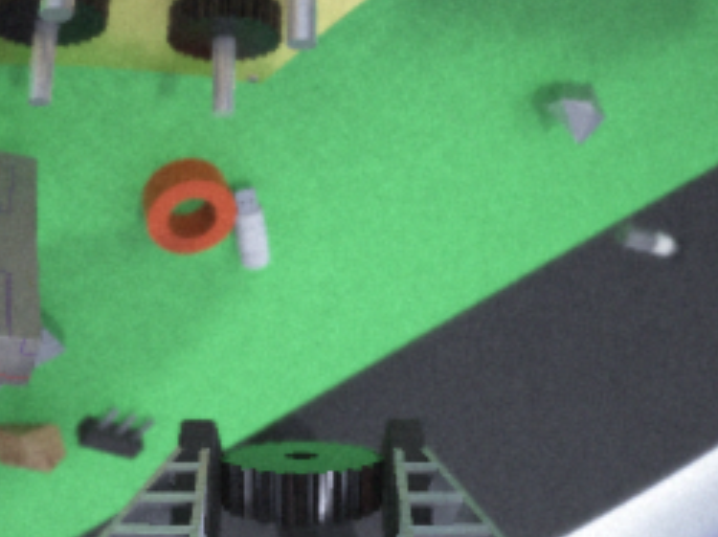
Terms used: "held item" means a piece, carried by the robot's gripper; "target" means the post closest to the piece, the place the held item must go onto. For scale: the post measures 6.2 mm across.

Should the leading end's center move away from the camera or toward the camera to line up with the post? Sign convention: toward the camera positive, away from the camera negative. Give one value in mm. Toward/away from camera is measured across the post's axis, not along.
-0.2

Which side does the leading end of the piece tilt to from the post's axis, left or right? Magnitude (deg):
0°
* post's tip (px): (301, 44)
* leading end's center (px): (301, 455)
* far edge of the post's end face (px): (301, 50)
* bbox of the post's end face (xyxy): [286, 38, 317, 50]
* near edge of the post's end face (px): (301, 38)
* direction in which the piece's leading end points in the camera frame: [0.00, -0.99, -0.15]
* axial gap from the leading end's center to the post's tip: 82.2 mm
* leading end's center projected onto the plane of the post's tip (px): (301, 44)
